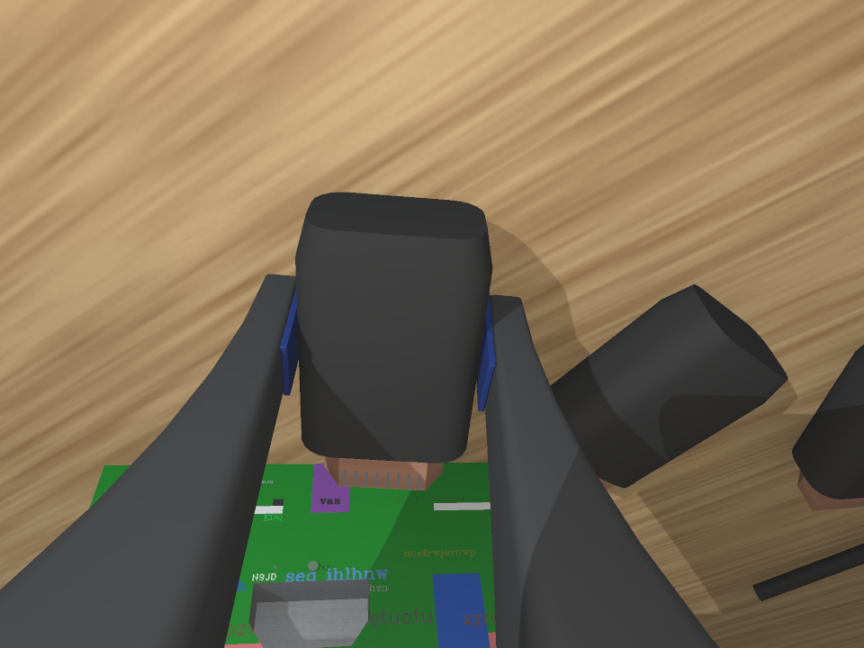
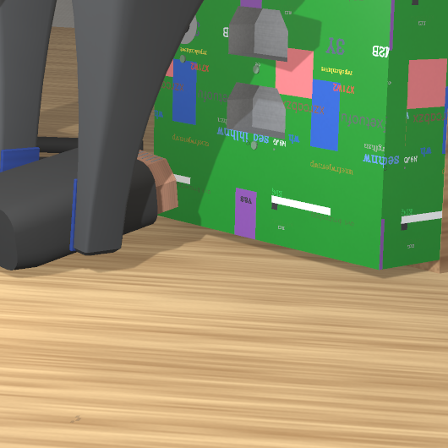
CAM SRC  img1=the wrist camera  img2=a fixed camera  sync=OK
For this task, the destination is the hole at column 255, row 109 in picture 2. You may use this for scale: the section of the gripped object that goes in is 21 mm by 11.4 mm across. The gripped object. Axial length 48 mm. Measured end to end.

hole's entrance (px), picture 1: [310, 613]
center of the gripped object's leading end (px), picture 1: [383, 465]
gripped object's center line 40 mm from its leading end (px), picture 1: [395, 263]
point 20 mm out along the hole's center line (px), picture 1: [307, 560]
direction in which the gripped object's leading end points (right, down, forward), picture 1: [-0.08, 0.85, 0.52]
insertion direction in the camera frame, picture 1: [-0.11, 0.73, 0.67]
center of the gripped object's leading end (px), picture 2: [149, 174]
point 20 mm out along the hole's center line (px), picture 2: [192, 113]
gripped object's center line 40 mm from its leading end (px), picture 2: [11, 221]
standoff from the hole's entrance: 22.8 mm
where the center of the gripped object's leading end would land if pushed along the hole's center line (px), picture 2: [221, 167]
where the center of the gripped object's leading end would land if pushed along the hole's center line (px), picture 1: [377, 530]

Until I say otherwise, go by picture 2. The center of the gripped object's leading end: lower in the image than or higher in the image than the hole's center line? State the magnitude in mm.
lower, 13.5 mm

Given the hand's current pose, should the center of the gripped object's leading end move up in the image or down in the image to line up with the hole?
up

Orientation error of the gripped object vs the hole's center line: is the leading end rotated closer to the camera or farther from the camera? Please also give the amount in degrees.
closer, 1°

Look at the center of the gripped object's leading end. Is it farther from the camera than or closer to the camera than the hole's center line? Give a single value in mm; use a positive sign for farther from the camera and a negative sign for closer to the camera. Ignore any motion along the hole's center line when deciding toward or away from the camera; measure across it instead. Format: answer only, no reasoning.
+15.0

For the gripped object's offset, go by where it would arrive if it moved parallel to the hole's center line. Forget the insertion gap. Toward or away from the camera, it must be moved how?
Toward the camera

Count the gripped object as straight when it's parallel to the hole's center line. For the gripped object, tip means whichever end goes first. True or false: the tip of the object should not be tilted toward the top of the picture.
True

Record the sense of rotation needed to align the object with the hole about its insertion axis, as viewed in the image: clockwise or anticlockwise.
anticlockwise

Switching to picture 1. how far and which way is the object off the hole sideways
12.2 mm right

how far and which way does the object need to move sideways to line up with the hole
12.2 mm left
